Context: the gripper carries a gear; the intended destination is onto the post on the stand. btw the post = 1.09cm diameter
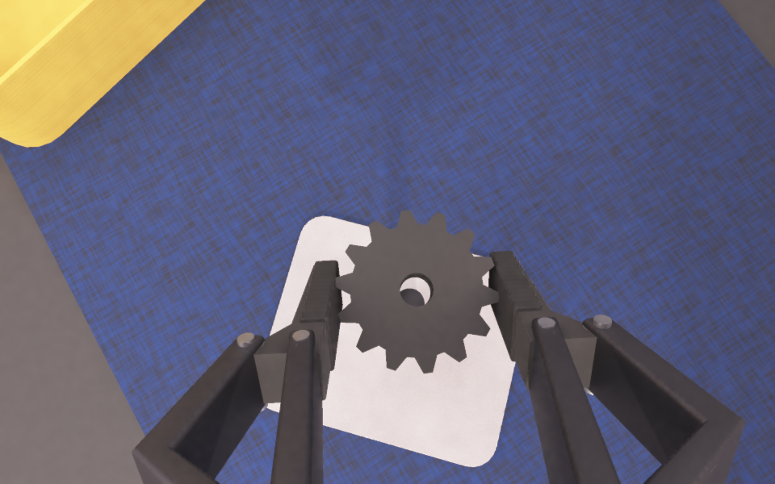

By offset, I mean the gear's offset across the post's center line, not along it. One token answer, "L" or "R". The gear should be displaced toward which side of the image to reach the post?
L
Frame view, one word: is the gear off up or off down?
up
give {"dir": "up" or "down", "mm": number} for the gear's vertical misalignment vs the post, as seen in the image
{"dir": "up", "mm": 3.8}
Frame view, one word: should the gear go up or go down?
down
